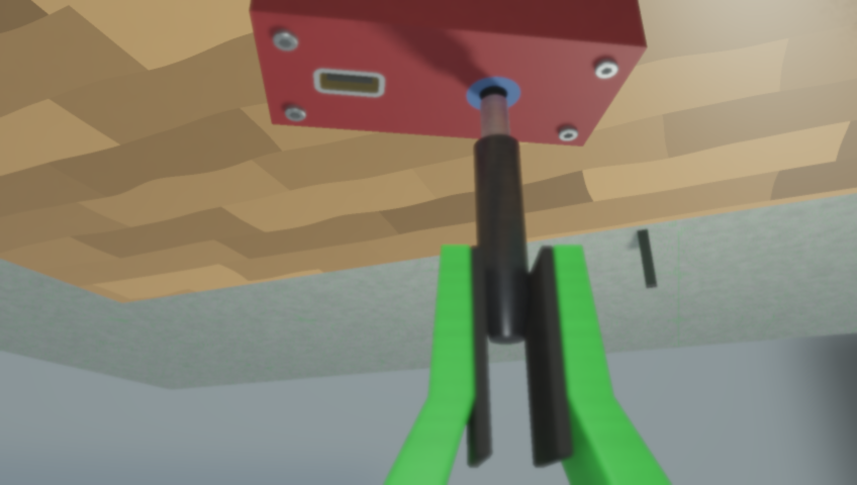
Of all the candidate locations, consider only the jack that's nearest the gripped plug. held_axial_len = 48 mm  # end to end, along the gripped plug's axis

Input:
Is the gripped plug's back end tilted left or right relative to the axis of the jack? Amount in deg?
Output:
0°
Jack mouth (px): [493, 94]
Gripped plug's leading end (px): [493, 100]
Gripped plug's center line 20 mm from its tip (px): [498, 188]
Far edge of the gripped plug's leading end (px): [494, 106]
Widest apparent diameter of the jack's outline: 29 px
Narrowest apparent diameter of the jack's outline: 18 px
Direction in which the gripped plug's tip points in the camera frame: [0.00, -0.91, 0.41]
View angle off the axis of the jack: 52°
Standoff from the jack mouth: 1.5 mm
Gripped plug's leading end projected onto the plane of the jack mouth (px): [493, 94]
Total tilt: 0°
